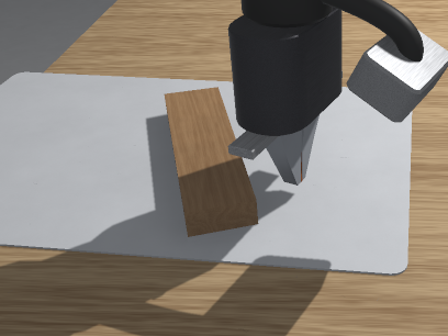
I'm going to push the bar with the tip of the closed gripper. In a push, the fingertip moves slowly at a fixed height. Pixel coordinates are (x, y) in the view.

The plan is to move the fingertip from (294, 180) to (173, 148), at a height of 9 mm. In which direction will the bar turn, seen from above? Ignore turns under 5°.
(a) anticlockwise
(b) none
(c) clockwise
c
